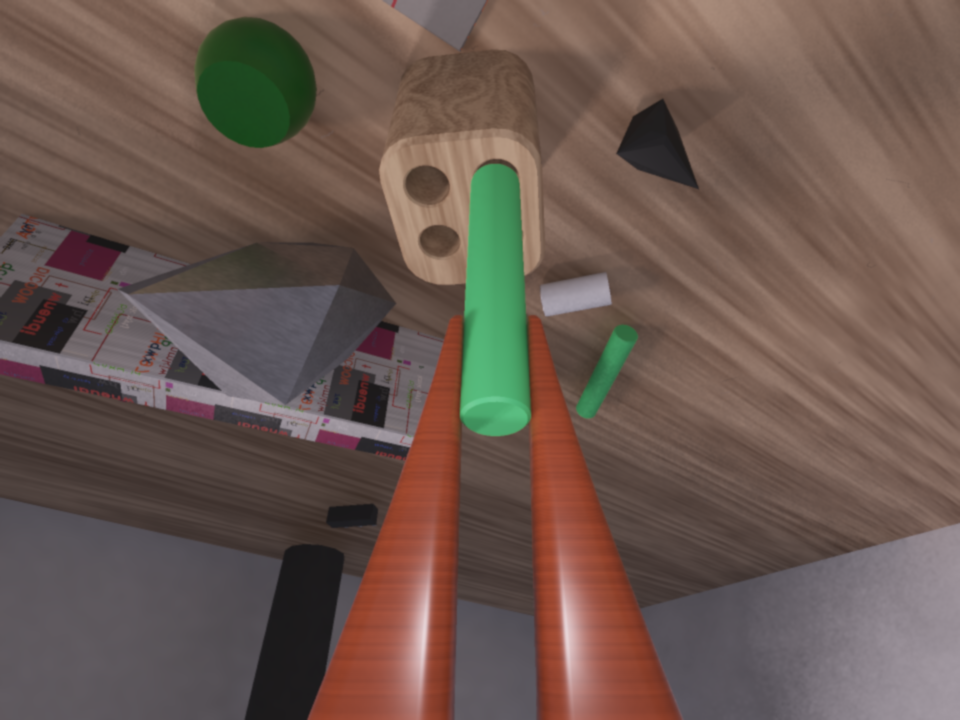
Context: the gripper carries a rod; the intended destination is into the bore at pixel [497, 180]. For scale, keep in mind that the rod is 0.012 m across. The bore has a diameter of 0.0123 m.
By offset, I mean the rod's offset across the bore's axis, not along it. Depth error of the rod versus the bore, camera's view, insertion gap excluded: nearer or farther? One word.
nearer
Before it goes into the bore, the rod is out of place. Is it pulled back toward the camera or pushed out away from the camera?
Pulled back
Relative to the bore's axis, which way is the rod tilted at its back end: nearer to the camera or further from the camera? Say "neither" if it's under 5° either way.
neither
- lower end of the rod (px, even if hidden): (495, 184)
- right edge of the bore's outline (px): (519, 180)
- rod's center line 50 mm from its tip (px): (495, 341)
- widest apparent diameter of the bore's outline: 45 px
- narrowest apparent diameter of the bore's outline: 40 px
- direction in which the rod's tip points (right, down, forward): [0.00, -0.79, 0.61]
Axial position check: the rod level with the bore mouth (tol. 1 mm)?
no
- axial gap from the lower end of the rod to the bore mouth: 14 mm
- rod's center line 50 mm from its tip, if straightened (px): (495, 338)
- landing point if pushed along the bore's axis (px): (495, 153)
